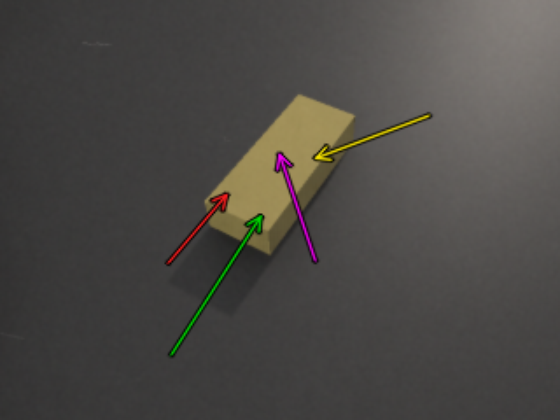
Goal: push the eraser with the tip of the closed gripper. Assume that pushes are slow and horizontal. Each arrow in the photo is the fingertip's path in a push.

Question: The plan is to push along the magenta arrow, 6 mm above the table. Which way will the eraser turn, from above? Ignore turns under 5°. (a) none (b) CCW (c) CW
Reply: c
